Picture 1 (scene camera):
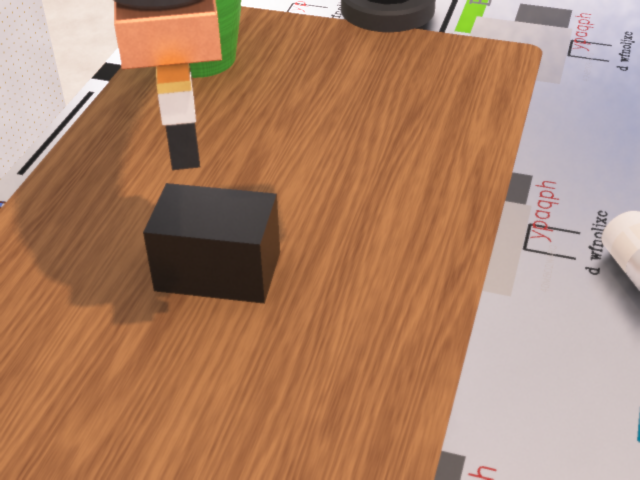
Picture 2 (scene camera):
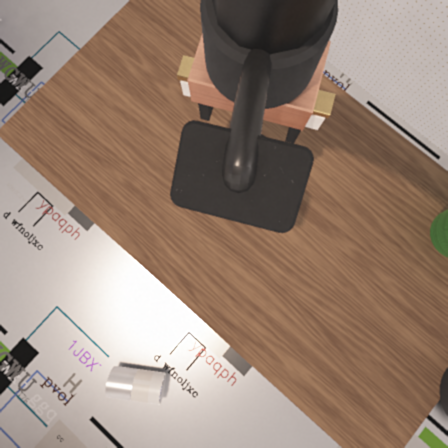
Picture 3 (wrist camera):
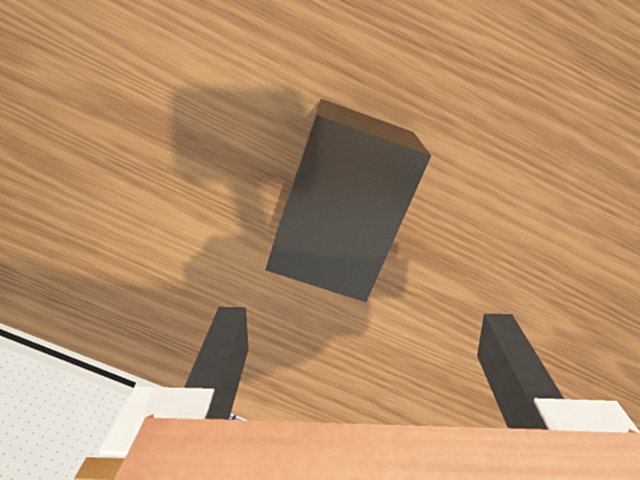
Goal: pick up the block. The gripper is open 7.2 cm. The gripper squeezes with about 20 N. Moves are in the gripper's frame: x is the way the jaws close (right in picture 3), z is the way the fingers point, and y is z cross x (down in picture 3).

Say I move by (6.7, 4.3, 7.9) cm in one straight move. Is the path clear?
Yes

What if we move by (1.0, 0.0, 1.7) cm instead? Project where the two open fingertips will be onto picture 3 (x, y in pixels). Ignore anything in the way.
(286, 301) and (497, 307)

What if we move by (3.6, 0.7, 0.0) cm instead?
(360, 350) and (591, 356)

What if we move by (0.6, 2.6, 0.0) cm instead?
(268, 396) and (486, 402)

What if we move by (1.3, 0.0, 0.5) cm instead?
(290, 320) and (517, 326)
